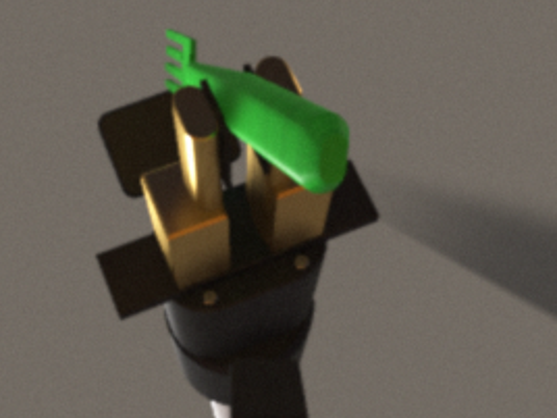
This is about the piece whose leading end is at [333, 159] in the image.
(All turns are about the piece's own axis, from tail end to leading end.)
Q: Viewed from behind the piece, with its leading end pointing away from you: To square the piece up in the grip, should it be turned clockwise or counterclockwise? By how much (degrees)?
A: Clockwise, 20°
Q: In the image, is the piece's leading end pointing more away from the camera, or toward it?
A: Toward
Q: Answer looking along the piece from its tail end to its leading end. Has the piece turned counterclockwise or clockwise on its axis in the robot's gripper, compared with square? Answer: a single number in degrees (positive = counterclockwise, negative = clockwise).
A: 20
